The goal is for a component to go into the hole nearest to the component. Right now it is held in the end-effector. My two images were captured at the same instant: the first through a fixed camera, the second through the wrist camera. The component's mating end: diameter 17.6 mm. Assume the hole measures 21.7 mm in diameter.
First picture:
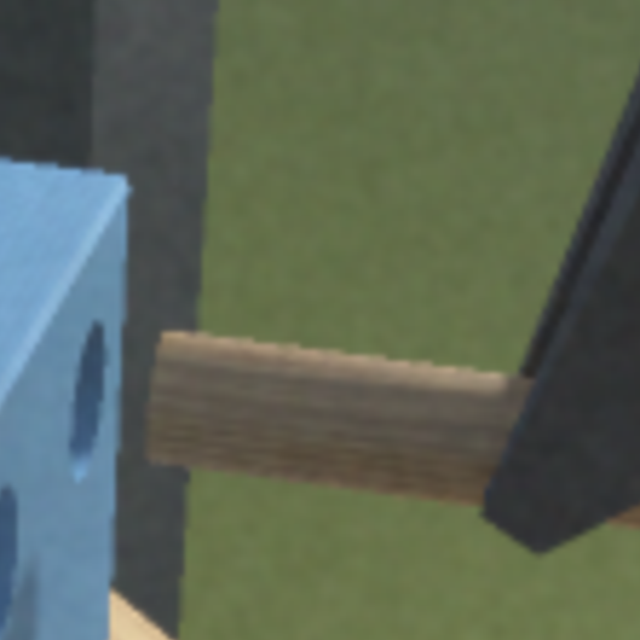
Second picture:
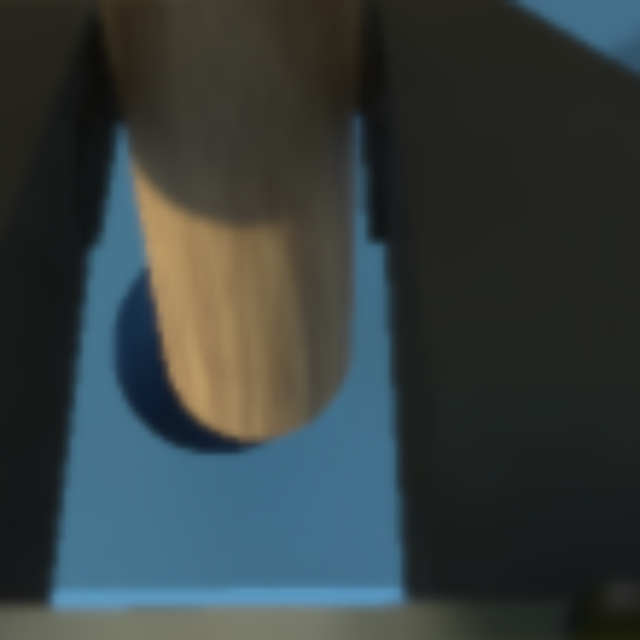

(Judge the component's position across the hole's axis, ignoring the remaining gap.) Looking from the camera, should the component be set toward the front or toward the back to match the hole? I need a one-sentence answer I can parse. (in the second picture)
It should be set toward the back.
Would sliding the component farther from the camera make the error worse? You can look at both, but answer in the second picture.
No
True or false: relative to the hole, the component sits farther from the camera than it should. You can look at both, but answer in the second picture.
False
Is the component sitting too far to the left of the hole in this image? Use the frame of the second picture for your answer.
No
